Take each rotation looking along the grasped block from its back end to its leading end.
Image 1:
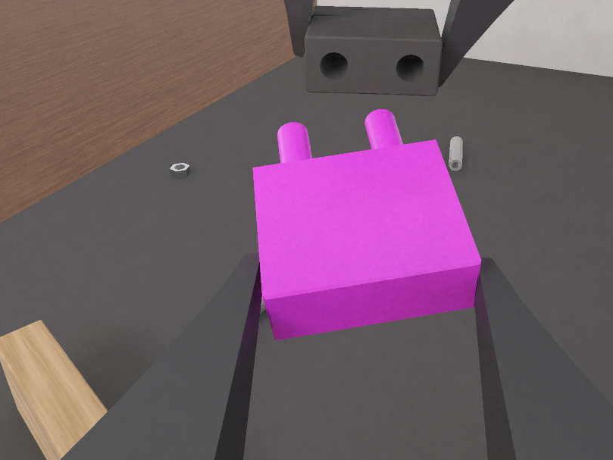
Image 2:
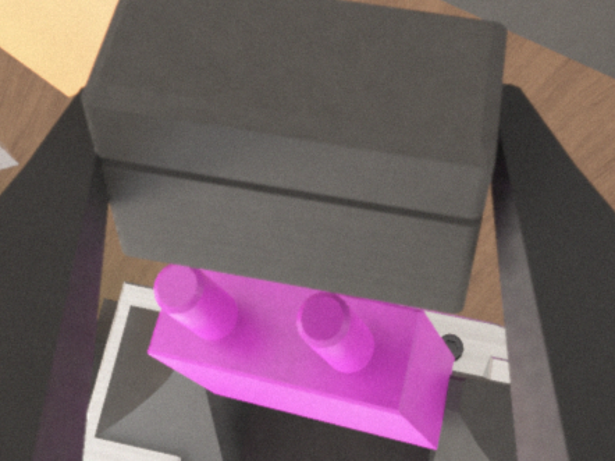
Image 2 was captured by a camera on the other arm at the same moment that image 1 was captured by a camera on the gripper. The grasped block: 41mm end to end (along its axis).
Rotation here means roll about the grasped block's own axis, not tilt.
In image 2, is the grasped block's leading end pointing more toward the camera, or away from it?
toward
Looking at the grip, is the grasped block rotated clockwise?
no
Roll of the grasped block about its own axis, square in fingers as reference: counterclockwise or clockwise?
counterclockwise
